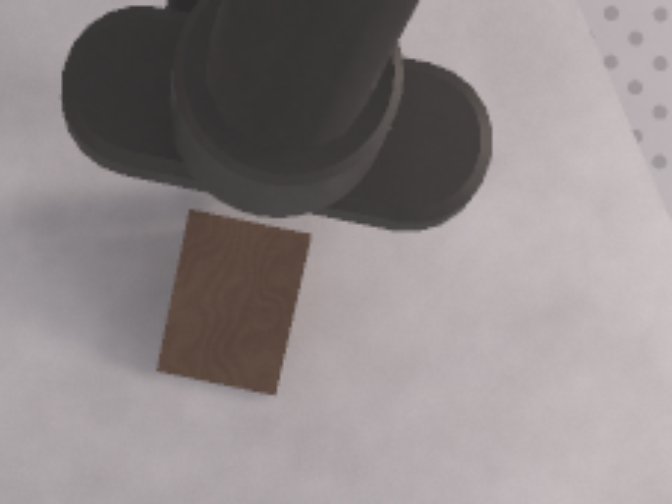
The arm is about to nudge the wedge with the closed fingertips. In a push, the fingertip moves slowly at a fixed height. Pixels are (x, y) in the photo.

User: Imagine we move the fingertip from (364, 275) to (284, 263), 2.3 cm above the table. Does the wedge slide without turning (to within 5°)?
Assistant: No
